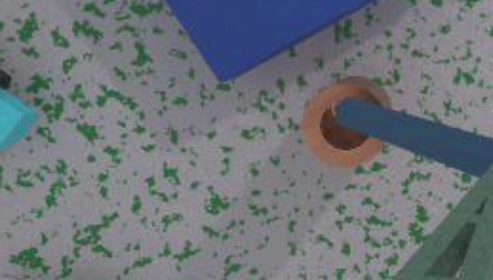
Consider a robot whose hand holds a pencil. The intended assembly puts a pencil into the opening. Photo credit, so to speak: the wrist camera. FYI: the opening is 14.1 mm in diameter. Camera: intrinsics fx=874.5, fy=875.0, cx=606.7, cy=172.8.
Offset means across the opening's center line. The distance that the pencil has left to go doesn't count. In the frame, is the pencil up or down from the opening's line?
It's up from the line in the frame.

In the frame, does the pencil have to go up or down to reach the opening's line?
It has to go down in the frame.

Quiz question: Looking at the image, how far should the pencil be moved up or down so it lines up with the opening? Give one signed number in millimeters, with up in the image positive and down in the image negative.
-5.8 mm

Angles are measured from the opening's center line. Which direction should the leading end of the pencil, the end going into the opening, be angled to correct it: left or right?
right

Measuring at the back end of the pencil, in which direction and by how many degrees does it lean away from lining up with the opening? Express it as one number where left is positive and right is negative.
-21°

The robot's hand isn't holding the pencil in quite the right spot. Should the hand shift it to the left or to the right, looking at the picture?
It should shift it to the right.

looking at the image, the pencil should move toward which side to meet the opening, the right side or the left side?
the right side
